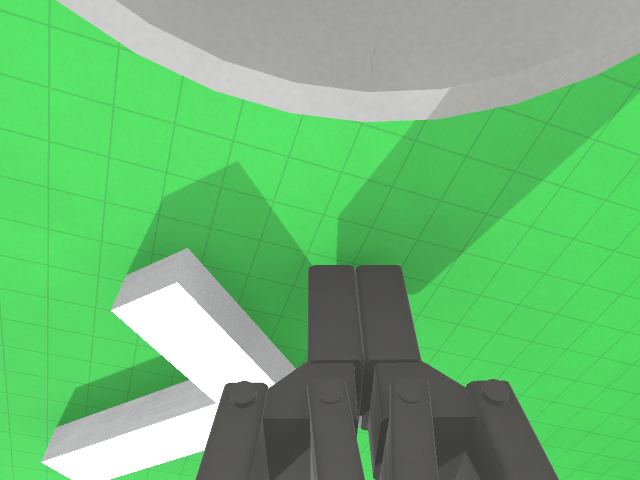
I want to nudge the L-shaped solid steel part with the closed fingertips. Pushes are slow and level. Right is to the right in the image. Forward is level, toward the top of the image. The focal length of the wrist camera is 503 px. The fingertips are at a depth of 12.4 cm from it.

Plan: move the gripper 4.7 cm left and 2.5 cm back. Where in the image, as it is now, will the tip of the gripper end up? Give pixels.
(179, 368)

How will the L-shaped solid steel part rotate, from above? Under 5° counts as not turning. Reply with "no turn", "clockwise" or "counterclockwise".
counterclockwise

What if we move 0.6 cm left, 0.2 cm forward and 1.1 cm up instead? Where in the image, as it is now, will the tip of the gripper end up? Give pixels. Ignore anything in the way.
(328, 332)
